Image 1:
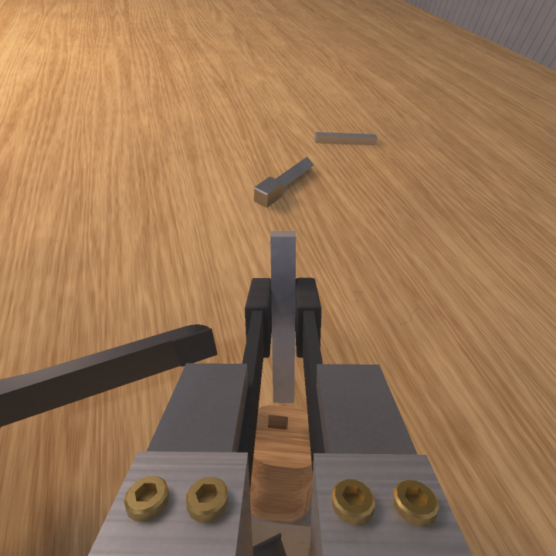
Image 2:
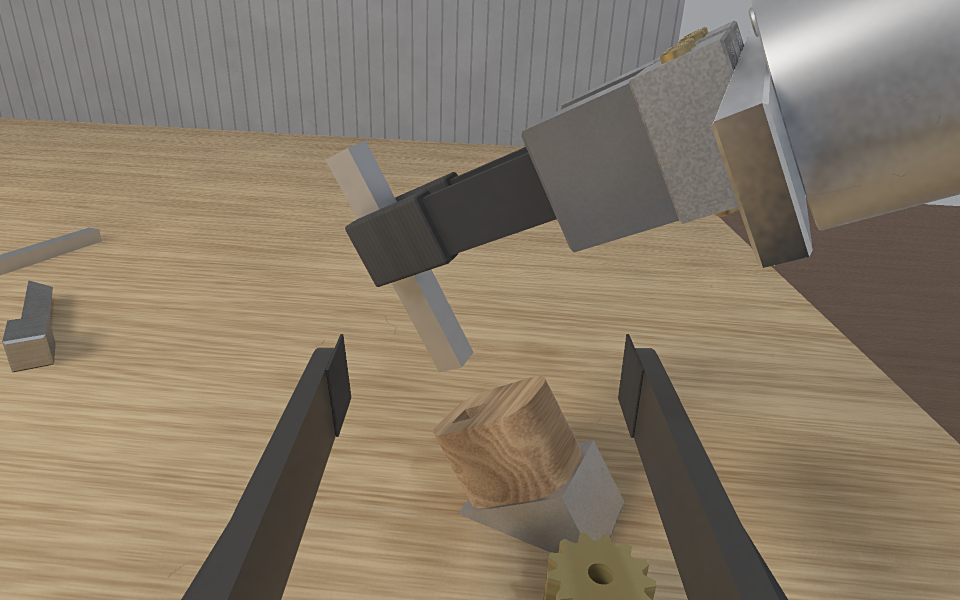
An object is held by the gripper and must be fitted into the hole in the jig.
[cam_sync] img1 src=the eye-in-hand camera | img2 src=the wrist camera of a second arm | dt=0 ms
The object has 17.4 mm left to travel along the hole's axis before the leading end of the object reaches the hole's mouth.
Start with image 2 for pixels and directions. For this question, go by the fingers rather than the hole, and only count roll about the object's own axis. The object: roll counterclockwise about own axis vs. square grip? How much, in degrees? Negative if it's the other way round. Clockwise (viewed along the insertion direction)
0

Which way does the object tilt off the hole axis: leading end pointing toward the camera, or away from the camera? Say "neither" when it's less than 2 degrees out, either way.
away

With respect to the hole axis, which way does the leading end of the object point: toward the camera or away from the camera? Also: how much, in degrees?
away, 9 degrees

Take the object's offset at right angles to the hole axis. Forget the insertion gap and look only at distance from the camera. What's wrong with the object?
Too close to the camera.

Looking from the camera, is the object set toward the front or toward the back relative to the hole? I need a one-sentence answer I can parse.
It is set toward the front.

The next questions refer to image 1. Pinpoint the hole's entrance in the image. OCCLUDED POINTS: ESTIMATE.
(278, 422)

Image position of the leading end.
(283, 395)

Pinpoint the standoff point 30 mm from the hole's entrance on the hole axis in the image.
(286, 364)

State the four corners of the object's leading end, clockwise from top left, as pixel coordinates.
(273, 389), (293, 389), (294, 403), (273, 402)

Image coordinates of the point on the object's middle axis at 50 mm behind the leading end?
(283, 290)

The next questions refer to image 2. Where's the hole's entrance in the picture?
(469, 413)

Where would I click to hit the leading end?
(456, 362)

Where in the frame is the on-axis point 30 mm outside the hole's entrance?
(426, 332)

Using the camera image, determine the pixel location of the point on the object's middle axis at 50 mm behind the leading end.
(382, 221)

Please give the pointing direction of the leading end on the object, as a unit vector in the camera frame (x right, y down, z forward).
[0.43, 0.86, 0.28]

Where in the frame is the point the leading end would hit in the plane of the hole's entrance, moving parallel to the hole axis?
(481, 409)

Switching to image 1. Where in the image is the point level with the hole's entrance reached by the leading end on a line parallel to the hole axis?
(279, 429)
